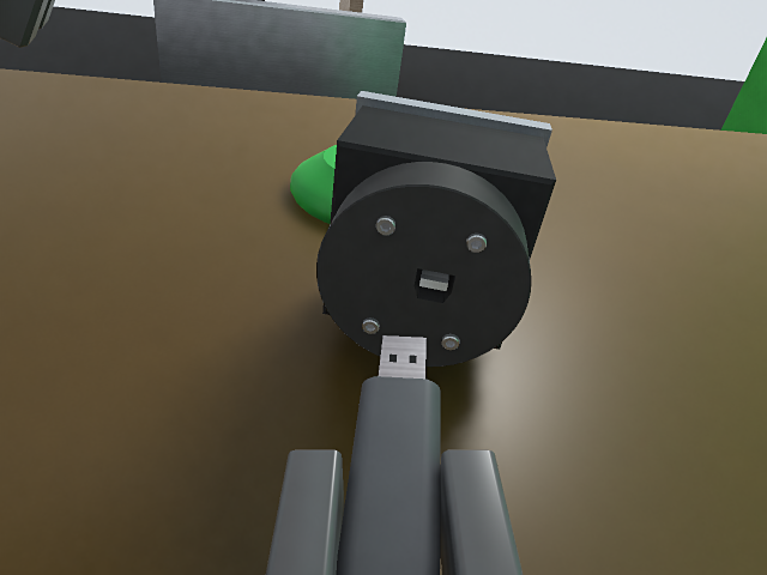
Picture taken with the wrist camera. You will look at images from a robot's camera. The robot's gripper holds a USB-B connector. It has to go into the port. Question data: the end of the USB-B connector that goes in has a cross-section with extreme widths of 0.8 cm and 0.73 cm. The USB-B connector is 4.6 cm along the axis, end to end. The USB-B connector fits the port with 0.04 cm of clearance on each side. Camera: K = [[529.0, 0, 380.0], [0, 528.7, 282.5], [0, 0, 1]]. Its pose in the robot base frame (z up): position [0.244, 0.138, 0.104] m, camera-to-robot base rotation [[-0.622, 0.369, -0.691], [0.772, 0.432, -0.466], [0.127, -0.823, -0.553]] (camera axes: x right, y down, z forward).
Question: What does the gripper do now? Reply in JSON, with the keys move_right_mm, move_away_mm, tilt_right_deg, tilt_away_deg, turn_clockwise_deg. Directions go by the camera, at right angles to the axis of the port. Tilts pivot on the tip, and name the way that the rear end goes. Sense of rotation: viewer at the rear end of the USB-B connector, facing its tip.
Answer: {"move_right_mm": 3.8, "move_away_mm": 1.5, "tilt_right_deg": -5, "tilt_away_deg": -7, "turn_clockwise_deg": 8}
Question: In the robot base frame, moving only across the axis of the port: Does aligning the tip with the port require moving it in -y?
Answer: No
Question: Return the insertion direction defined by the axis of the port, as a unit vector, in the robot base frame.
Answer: [-0.87, -0.49, 0.00]
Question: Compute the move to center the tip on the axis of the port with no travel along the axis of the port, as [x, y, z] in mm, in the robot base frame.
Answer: [-1.9, 3.3, -1.3]
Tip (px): (404, 349)
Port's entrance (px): (433, 286)
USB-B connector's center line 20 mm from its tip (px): (397, 440)
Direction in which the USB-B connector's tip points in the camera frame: [0.09, -0.64, 0.76]
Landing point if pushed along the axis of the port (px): (417, 278)
